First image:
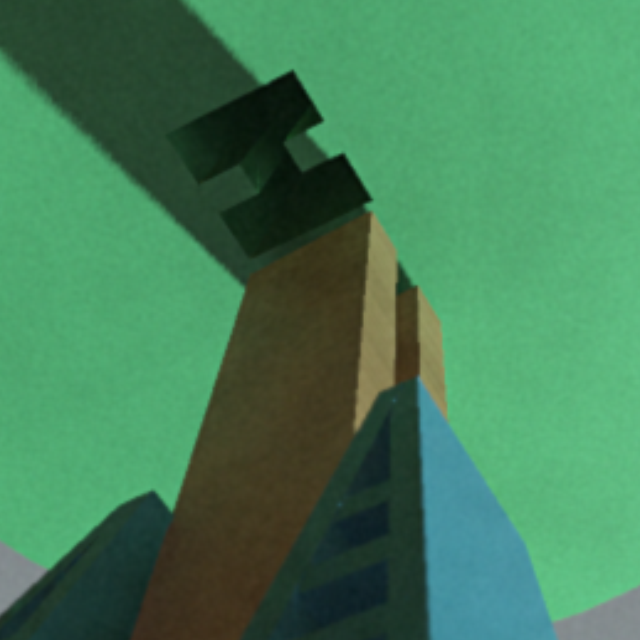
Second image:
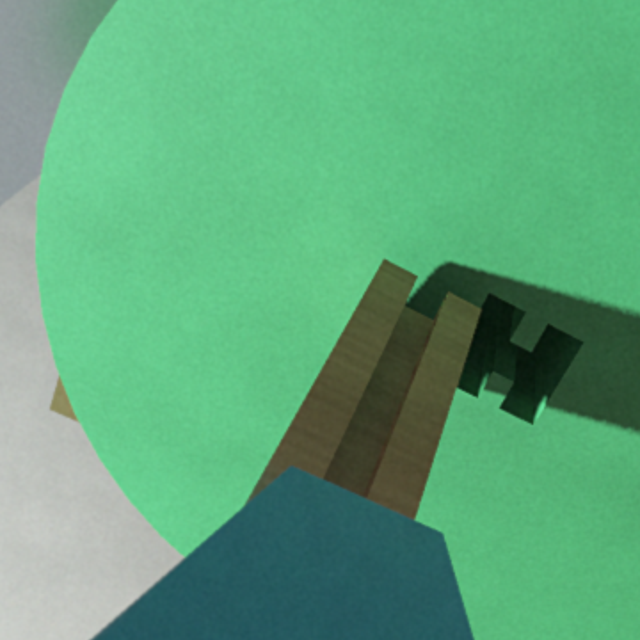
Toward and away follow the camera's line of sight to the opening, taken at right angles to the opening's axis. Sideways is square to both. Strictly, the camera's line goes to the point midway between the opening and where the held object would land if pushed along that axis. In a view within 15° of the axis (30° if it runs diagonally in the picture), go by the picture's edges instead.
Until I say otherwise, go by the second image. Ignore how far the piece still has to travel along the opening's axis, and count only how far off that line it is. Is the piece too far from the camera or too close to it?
Too close to the camera, by 4 mm.
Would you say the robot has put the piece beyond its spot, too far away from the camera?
No
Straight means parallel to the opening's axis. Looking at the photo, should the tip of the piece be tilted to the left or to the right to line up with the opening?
To the left.
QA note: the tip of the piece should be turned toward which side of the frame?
Left
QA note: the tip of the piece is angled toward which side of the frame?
Right
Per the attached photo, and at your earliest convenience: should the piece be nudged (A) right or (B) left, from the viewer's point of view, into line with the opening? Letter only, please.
A
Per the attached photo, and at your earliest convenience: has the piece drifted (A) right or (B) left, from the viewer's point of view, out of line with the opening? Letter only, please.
B
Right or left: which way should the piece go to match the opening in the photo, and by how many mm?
Right, 18 mm
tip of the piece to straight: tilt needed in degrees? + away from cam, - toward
+8°
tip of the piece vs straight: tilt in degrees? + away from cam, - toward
-8°
